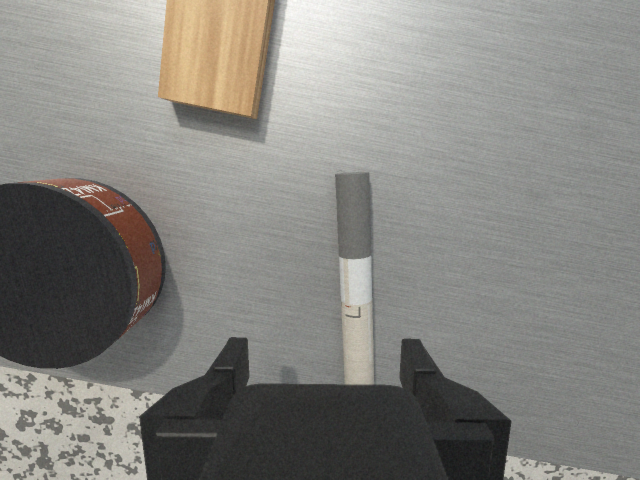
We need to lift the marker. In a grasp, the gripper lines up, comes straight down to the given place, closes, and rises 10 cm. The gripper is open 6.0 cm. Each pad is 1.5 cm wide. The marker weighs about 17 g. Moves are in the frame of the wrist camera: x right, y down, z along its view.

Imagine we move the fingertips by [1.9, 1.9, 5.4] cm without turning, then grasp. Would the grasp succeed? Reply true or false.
true

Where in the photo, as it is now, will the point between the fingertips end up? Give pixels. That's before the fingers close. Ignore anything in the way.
[358, 361]

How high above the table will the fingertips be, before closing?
0.5 cm

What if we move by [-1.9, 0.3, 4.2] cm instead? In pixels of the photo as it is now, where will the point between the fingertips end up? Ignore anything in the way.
[285, 337]

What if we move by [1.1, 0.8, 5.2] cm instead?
[343, 341]
